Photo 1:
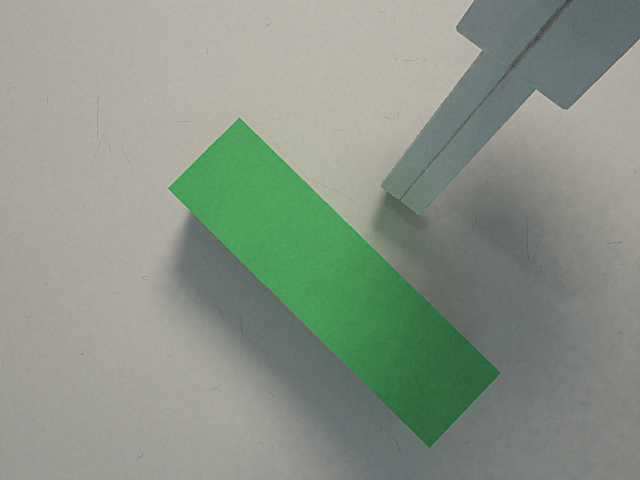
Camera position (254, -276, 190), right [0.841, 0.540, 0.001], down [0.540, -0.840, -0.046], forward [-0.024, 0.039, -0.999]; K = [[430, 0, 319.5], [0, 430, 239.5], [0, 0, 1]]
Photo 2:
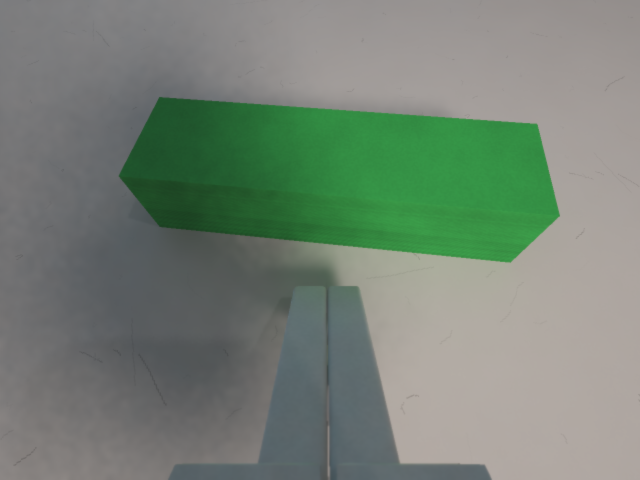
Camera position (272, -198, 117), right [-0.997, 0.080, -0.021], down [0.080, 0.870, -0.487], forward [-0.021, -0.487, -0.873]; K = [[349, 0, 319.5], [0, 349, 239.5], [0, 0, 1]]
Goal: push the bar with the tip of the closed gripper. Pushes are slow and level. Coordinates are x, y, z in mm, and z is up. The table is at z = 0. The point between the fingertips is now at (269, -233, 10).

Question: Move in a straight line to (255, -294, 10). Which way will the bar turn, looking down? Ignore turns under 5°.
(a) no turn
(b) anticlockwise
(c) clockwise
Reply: b
